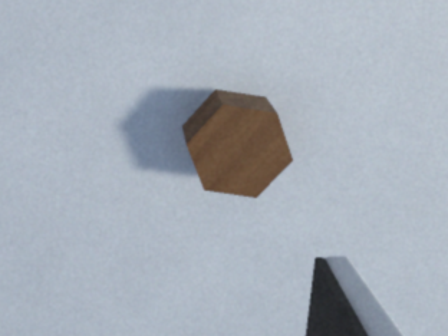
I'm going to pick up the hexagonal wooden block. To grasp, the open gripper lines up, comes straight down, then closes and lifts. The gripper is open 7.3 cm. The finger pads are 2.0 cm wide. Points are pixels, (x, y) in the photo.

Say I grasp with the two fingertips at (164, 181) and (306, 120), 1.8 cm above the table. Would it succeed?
Yes.
